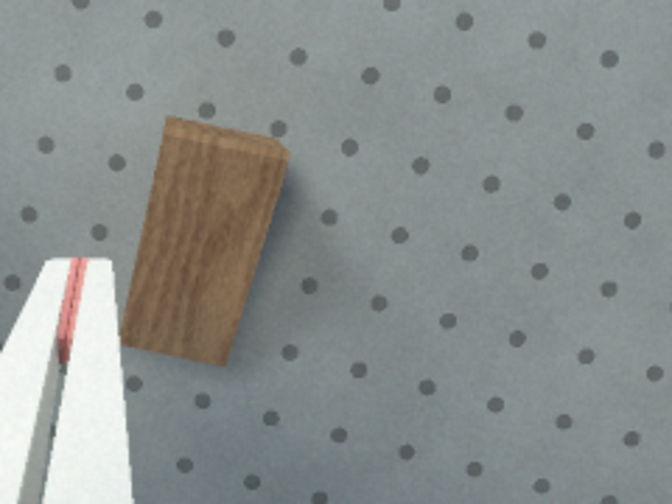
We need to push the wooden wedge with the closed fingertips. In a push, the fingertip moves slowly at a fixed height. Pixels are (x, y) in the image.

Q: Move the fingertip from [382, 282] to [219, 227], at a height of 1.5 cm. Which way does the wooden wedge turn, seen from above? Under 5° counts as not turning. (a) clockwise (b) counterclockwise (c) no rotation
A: c
